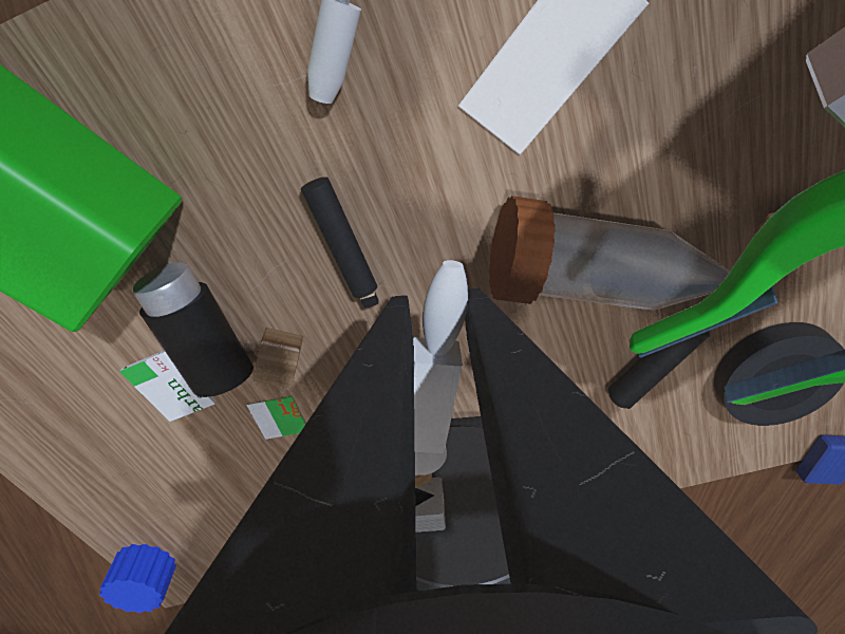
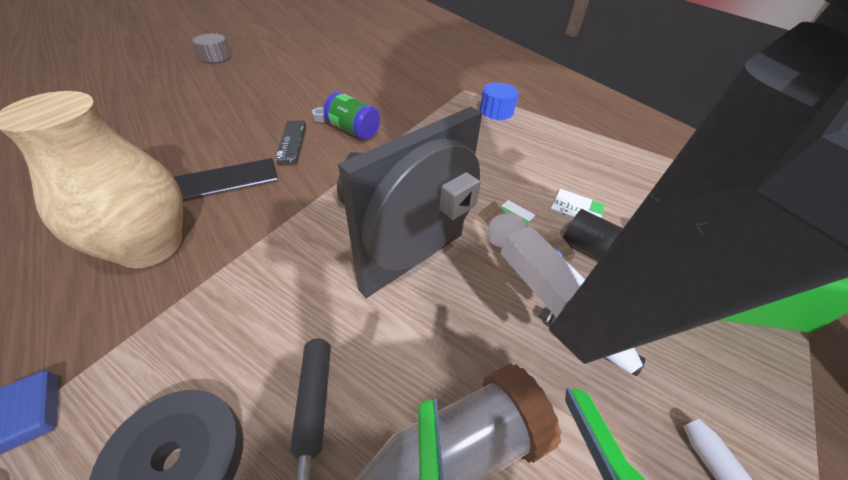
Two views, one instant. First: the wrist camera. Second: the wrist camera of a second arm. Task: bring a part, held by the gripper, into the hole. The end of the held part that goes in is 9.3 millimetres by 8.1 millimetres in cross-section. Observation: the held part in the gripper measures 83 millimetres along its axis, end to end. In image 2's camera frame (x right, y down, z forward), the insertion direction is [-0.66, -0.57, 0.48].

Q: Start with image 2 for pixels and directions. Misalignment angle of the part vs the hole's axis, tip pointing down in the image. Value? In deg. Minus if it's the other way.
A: -10
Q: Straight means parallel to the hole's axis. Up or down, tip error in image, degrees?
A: Up 10°
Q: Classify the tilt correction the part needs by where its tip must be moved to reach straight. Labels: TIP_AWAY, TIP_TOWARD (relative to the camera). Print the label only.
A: TIP_TOWARD
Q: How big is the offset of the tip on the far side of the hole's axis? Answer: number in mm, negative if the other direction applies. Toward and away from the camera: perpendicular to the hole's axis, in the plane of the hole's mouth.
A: -2
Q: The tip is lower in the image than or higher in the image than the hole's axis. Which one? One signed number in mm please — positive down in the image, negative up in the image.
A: -2
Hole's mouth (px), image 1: (418, 496)
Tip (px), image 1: (414, 481)
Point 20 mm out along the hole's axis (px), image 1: (412, 458)
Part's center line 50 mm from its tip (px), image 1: (434, 365)
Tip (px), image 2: (487, 209)
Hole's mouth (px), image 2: (466, 200)
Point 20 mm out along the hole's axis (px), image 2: (498, 224)
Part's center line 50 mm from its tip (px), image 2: (564, 292)
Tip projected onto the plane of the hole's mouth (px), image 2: (467, 195)
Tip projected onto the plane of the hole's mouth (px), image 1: (418, 504)
